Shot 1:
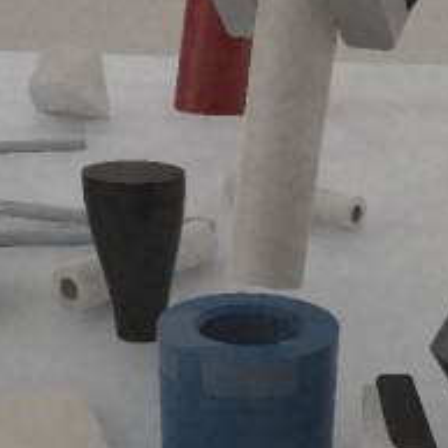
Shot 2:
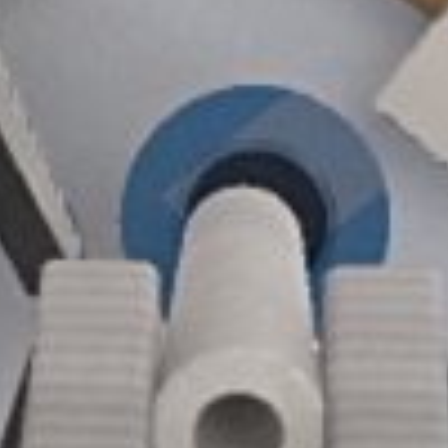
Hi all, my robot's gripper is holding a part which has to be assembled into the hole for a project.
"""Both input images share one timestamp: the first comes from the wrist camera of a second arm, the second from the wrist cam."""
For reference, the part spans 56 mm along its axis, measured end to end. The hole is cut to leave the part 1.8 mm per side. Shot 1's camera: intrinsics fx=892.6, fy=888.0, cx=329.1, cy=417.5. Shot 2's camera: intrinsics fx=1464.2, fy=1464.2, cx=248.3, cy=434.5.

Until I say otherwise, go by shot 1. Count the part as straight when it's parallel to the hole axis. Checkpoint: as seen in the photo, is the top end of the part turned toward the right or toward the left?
right

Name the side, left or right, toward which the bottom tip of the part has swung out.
left

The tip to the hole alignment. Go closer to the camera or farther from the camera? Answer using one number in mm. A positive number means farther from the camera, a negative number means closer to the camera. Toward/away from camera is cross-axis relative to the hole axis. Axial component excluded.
-1

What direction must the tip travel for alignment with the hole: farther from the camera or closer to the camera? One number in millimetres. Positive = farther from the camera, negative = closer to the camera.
-1

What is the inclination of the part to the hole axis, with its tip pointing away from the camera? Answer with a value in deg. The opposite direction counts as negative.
-11.4

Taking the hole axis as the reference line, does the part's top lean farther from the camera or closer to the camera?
Farther
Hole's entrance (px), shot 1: (249, 323)
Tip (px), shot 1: (264, 282)
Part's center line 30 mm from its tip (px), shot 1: (289, 81)
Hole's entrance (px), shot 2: (255, 222)
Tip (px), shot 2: (242, 245)
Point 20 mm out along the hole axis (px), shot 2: (255, 220)
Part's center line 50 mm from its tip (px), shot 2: (239, 407)
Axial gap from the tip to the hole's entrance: 6 mm
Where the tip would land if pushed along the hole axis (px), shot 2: (243, 245)
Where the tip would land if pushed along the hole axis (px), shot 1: (263, 320)

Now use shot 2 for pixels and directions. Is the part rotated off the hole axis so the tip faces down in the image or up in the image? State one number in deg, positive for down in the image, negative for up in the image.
-13.0
